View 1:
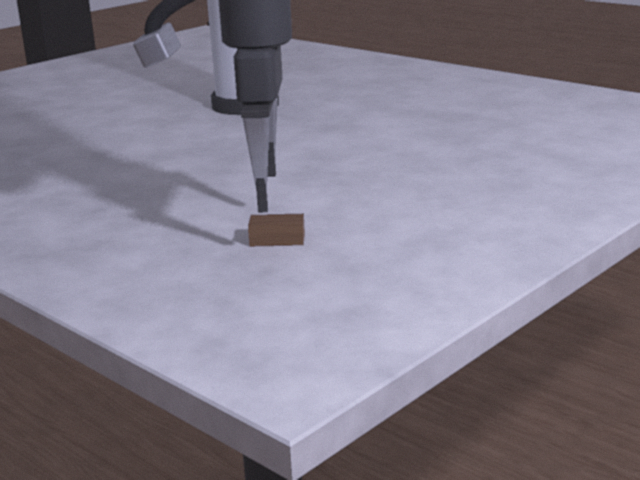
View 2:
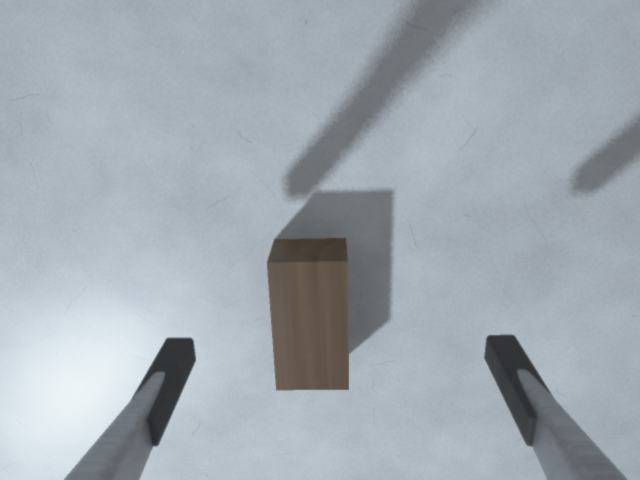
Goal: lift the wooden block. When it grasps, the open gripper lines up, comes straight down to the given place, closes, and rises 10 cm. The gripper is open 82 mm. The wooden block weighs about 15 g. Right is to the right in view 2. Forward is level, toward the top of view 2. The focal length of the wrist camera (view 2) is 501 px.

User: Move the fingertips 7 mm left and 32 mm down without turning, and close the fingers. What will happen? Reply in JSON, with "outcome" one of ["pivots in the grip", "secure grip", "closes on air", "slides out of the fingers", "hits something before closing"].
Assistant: {"outcome": "secure grip"}

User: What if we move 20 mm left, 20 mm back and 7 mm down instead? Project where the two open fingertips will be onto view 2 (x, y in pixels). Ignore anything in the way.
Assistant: [145, 391] and [407, 389]
